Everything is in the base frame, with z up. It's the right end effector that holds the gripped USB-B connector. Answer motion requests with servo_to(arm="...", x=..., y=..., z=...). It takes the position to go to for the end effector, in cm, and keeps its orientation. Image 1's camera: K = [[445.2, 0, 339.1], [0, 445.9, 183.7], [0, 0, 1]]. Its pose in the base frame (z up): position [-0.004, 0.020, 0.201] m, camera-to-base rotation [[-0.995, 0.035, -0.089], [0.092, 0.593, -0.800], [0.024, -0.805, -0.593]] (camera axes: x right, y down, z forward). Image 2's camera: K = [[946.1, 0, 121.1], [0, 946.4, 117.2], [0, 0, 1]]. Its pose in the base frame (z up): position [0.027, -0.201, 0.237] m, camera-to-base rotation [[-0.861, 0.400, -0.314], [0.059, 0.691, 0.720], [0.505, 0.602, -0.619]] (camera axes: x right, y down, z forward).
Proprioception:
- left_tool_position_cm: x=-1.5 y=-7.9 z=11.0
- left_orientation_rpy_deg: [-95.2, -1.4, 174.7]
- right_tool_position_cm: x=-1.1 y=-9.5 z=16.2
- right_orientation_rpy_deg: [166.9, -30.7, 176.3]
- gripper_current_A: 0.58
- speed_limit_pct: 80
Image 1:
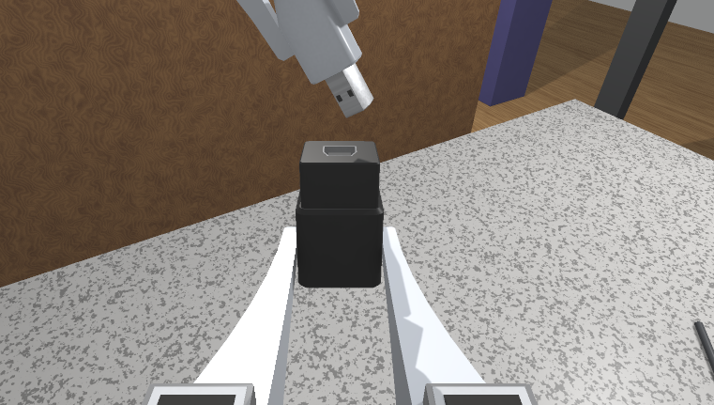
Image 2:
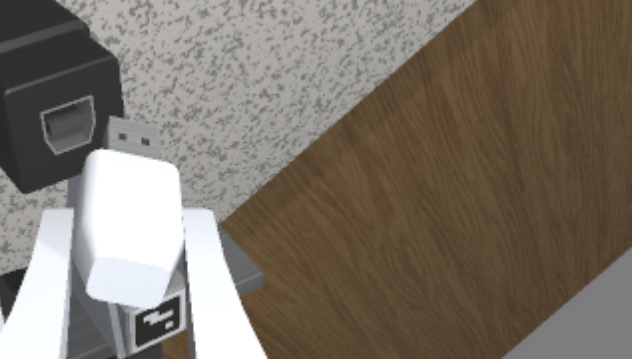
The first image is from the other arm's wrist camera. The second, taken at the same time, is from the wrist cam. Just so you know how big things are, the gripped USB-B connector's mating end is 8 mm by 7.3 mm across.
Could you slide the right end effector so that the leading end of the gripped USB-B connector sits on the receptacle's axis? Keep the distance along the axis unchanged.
servo_to(arm="right", x=-0.6, y=-9.4, z=16.2)
